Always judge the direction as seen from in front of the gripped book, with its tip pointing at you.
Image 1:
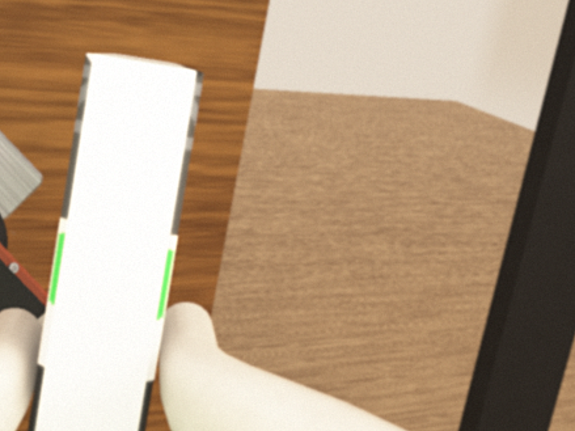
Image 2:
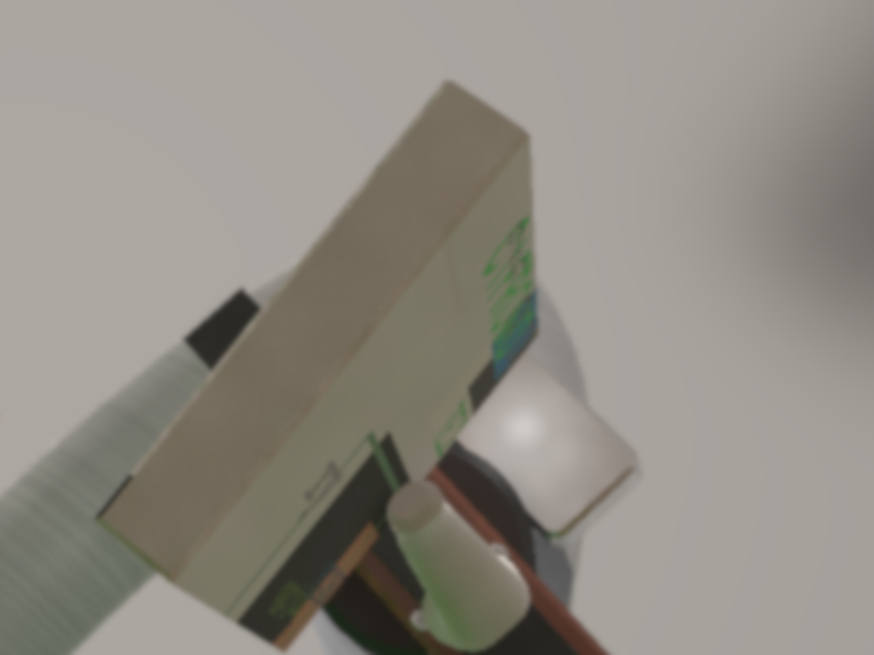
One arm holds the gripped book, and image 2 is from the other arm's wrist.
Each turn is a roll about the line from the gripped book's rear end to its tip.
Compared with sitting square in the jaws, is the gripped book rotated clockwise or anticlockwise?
Anticlockwise
